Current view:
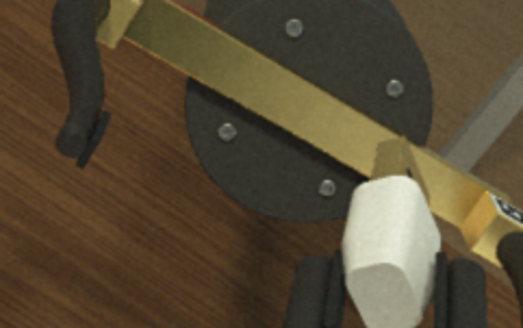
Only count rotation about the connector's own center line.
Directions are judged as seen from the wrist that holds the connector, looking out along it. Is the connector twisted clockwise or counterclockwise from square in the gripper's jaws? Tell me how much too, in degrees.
20 degrees counterclockwise
